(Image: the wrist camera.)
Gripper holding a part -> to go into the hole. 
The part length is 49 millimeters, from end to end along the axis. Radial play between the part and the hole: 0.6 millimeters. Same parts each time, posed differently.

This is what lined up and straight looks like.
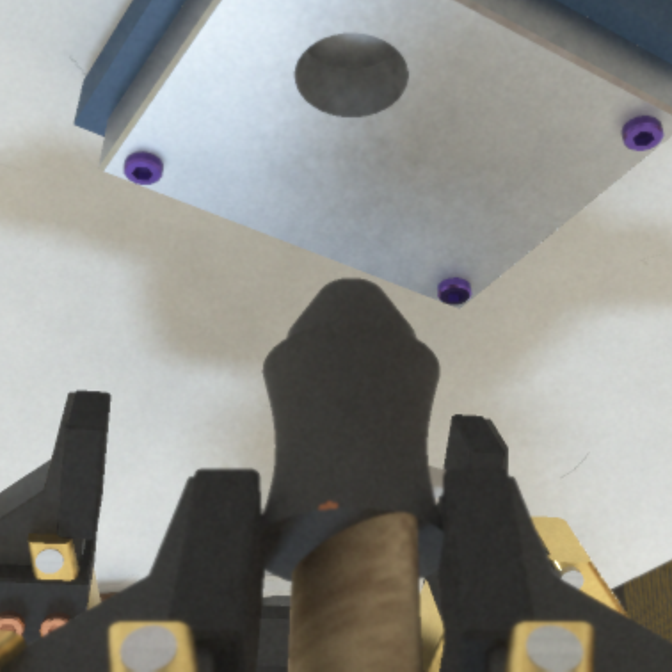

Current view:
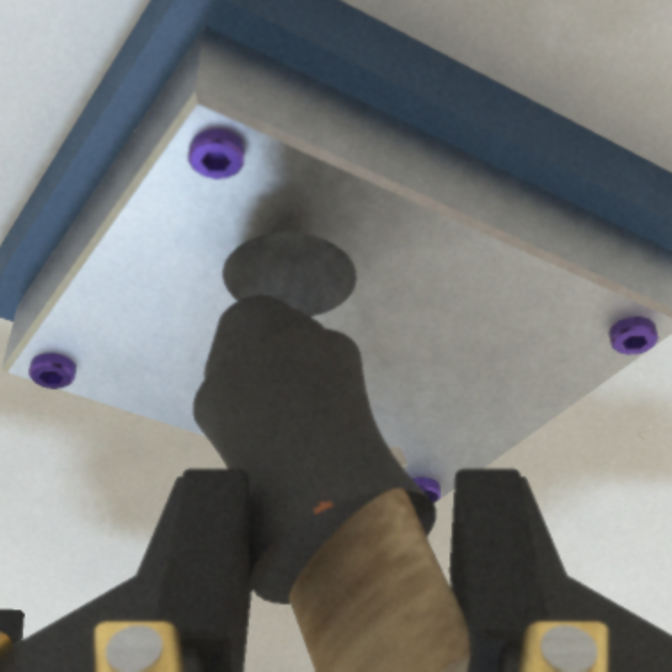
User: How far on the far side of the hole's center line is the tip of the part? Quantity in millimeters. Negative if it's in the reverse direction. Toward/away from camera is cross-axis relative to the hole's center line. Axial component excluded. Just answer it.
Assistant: 2.4
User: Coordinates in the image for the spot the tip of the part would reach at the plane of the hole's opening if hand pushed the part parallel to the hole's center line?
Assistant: (252, 287)
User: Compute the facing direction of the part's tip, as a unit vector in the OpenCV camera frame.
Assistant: [-0.36, -0.68, 0.64]

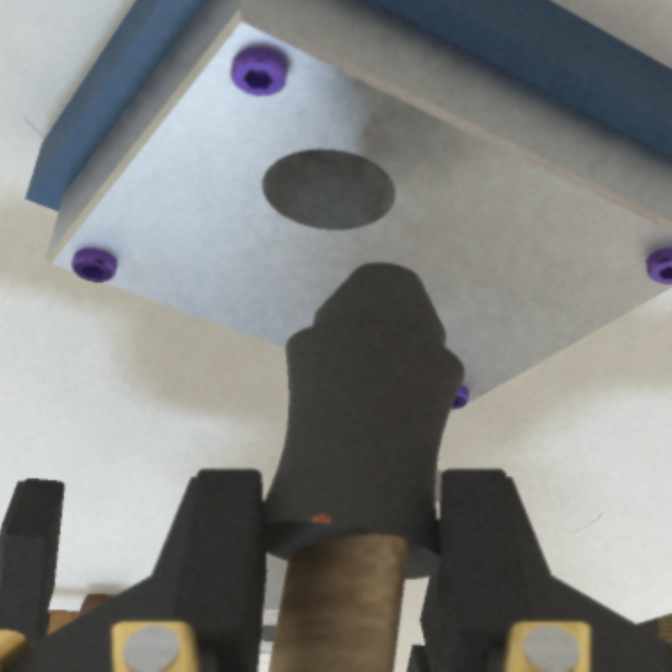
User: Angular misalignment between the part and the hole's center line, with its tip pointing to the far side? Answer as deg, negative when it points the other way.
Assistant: -5
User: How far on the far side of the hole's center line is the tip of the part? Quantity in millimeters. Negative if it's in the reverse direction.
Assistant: 1.1
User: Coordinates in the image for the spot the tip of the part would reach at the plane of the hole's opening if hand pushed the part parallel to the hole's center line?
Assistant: (392, 202)
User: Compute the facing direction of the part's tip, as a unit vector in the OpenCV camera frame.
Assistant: [0.15, -0.84, 0.51]

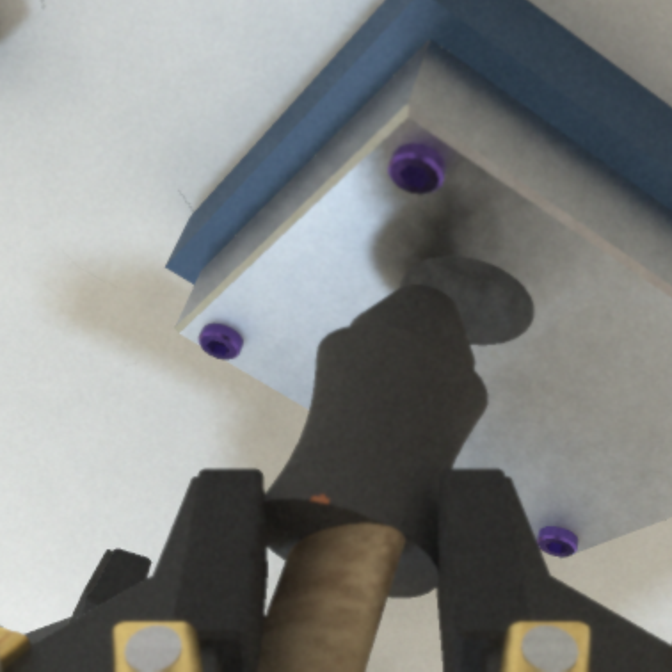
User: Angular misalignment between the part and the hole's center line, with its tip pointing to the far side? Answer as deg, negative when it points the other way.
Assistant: -3
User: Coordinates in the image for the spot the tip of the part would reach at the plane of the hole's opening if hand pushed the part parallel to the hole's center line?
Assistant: (428, 294)
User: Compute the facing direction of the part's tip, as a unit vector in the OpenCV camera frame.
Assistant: [0.31, -0.73, 0.61]

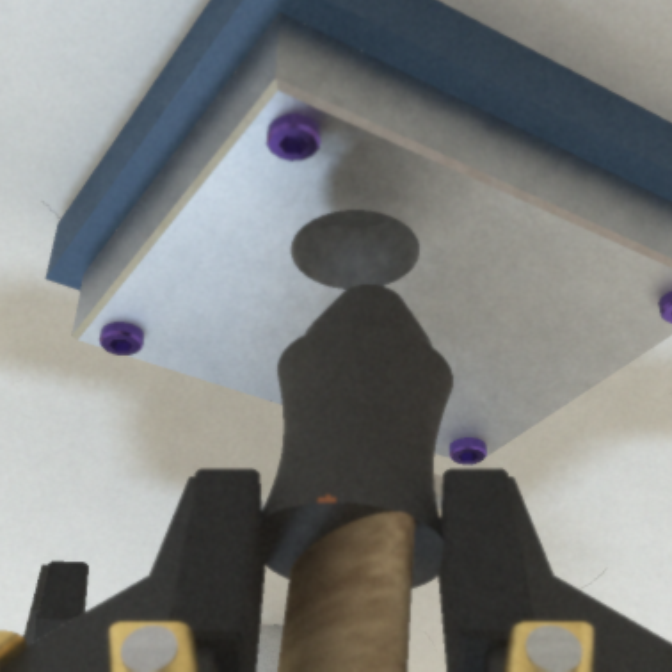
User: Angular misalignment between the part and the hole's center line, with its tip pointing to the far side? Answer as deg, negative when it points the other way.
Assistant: 3
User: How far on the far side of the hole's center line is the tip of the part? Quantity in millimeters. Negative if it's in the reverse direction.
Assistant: -0.4
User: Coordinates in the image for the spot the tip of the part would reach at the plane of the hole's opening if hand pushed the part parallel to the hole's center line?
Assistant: (370, 249)
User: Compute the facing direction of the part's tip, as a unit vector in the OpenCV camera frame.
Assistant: [0.08, -0.73, 0.68]

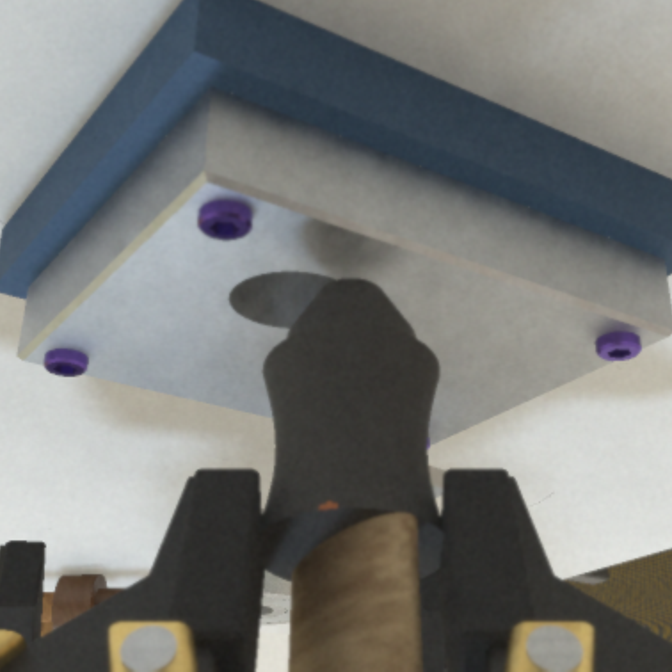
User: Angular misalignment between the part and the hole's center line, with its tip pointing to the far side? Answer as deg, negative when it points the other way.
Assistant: 9
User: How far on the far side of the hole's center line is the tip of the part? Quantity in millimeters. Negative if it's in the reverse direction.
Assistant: -6.9
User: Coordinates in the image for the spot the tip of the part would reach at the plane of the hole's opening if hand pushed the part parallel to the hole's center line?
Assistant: (351, 277)
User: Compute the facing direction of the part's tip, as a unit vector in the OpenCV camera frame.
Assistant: [0.00, -0.76, 0.65]
